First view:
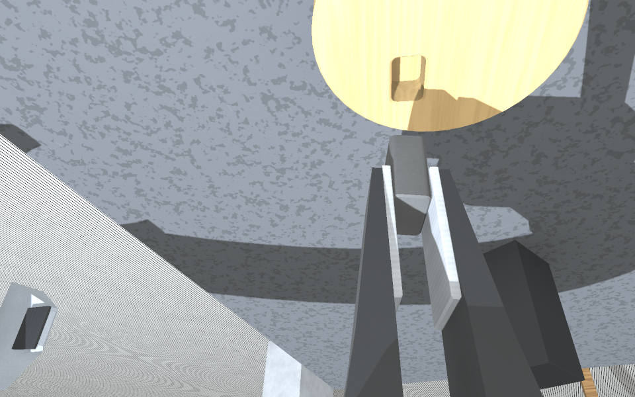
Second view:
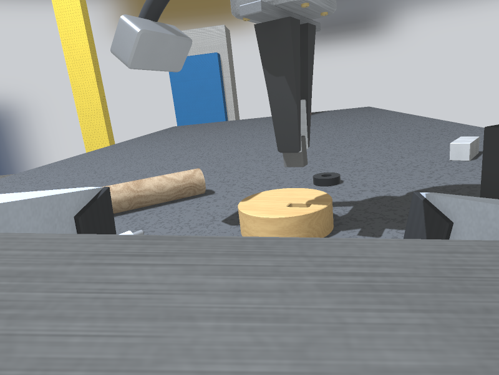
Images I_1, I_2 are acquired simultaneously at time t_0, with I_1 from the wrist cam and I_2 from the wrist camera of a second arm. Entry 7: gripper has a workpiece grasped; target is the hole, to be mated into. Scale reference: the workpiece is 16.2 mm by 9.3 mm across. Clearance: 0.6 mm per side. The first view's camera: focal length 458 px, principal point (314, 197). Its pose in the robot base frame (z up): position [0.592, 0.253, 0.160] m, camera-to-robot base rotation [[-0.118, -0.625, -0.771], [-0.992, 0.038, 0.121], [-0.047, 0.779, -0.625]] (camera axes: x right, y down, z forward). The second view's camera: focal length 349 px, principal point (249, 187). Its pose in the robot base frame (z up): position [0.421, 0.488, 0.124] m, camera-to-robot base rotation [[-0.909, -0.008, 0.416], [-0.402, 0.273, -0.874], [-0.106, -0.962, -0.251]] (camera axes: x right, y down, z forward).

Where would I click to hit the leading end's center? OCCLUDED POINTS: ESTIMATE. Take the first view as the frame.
(403, 155)
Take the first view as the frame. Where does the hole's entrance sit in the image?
(408, 81)
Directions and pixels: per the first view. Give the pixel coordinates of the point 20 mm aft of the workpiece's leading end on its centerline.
(406, 212)
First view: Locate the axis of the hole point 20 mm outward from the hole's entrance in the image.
(413, 123)
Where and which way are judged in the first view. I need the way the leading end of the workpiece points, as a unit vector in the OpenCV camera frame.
[0.07, -0.77, 0.64]
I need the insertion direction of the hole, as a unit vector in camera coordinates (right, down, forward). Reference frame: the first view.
[0.05, -0.78, 0.62]
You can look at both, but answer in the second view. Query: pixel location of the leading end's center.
(296, 165)
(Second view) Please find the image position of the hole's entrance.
(299, 204)
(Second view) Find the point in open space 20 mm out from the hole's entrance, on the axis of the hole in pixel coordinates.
(297, 179)
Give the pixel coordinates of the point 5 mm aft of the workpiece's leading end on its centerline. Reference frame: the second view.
(295, 159)
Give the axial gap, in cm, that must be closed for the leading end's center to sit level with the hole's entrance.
3.2 cm
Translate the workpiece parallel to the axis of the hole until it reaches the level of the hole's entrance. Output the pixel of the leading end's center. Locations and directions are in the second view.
(299, 206)
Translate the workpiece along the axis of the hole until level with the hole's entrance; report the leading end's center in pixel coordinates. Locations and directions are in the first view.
(395, 84)
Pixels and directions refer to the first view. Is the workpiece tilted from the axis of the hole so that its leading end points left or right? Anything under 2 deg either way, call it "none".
none
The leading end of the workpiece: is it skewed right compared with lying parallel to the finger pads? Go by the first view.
Yes
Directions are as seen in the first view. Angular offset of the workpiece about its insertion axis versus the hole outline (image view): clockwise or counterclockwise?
clockwise
